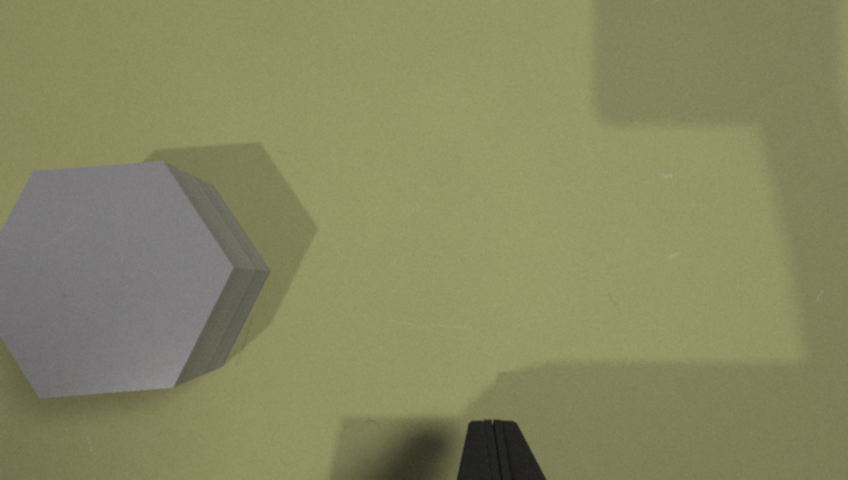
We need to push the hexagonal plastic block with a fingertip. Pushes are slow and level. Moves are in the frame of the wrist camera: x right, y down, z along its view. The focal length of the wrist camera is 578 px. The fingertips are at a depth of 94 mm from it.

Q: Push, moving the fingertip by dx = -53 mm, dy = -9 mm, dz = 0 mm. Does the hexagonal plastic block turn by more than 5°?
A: Yes.

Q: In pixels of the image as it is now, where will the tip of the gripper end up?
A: [164, 375]

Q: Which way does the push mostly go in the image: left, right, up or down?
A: left
